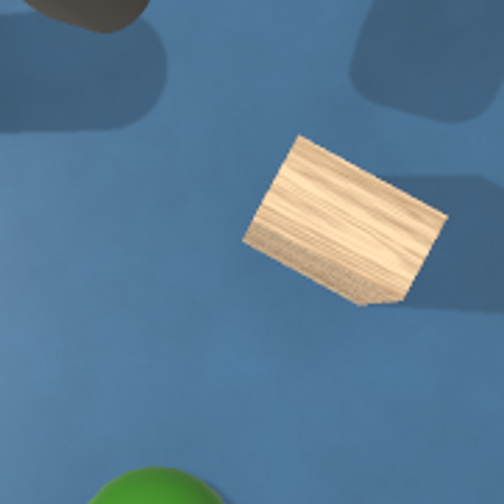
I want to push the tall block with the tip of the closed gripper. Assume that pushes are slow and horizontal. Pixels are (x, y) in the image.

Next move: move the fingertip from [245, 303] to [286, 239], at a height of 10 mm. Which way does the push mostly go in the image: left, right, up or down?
up

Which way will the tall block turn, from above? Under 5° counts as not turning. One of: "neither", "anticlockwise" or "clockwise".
clockwise
